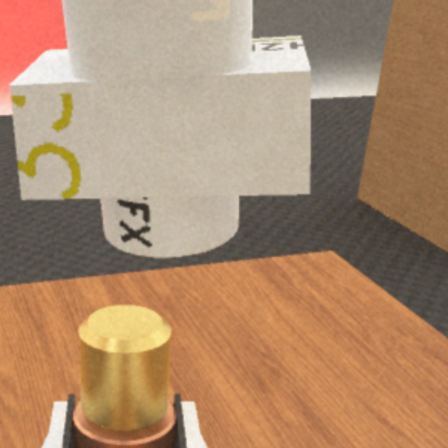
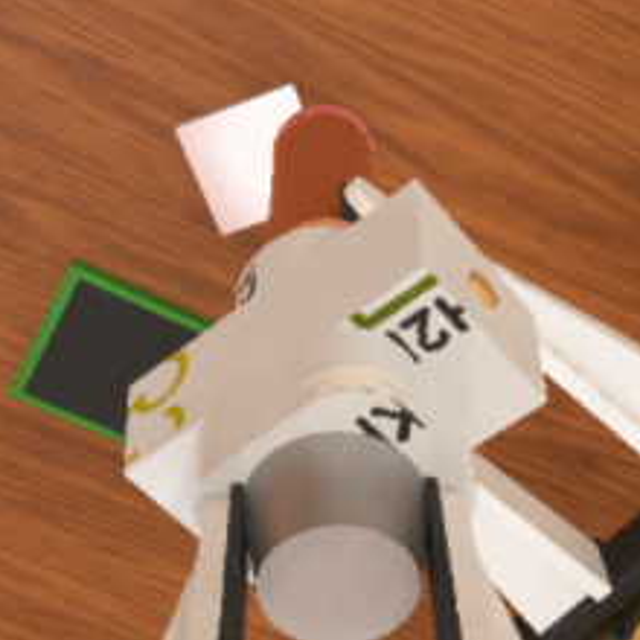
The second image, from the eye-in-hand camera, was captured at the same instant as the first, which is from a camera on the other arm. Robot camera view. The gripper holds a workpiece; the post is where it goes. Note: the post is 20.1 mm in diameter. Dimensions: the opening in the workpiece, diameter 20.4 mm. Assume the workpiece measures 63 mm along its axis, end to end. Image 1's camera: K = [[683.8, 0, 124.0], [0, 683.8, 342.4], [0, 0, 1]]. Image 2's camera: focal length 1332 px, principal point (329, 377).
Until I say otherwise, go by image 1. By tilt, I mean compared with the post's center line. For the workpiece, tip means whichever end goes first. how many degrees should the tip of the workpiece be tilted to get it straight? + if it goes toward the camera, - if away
+5°
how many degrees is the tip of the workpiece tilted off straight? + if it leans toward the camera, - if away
-5°
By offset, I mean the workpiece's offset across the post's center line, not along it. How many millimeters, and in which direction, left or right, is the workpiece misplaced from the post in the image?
9.4 mm, right
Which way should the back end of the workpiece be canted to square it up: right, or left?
It should be canted right.
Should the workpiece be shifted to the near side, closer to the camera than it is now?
Yes
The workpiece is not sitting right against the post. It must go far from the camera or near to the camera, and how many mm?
Near to the camera, by 10.0 mm.
